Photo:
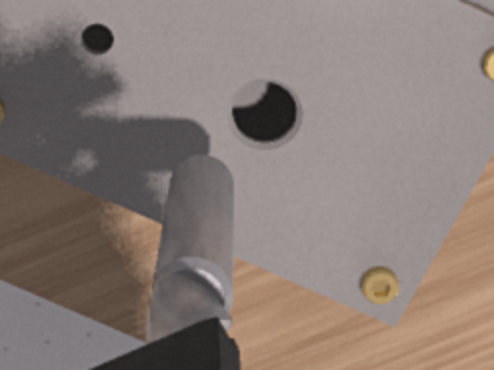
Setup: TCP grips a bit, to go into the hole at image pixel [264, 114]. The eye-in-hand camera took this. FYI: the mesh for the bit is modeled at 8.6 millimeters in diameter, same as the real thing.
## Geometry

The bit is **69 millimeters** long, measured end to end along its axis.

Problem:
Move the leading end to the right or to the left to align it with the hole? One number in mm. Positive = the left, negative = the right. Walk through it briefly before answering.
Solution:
Leading end at [202, 183], hole at [264, 114]
Gap along the axis ≈ 13.9 mm
Pushed straight in, it lands at [202, 140]
Its miss has a component of 63.9 px to the left
Scale that way ≈ 6.87 px/mm
Offset = 63.9 / 6.87 = 9.3 mm
So: -9.3
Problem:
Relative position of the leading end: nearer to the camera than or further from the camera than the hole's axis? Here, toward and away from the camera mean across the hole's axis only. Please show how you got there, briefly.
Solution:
Leading end at [202, 183], hole at [264, 114]
Gap along the axis ≈ 13.9 mm
Pushed straight in, it lands at [202, 140]
Its miss has a component of 22.7 px further from the camera
Scale that way ≈ 6.46 px/mm
Offset = 22.7 / 6.46 = 3.5 mm
So: Further
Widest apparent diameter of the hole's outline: 65 px
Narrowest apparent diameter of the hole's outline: 61 px
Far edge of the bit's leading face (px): [203, 207]
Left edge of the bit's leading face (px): [176, 184]
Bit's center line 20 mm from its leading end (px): [196, 250]
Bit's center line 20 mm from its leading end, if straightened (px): [201, 261]
